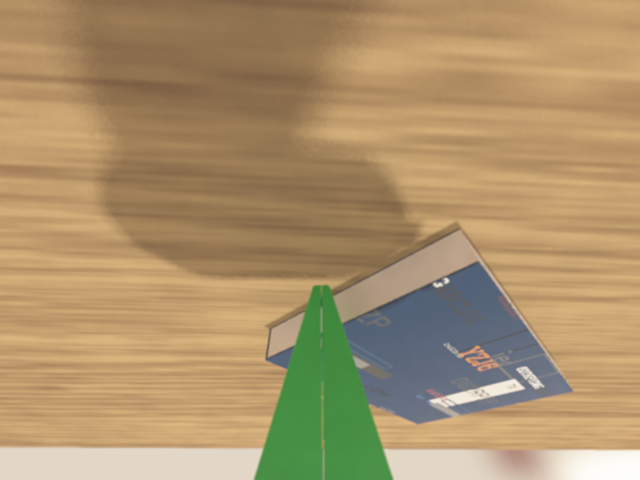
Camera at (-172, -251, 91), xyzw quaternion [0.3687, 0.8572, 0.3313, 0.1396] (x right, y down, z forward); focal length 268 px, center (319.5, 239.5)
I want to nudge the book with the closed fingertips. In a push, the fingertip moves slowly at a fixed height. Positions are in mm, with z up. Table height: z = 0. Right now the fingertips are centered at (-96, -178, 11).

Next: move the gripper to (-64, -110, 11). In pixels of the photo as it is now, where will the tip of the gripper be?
(362, 355)

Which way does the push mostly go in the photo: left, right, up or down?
down

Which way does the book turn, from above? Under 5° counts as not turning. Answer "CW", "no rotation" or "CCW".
CCW

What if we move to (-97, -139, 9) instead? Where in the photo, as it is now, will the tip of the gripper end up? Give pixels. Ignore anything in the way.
(372, 316)
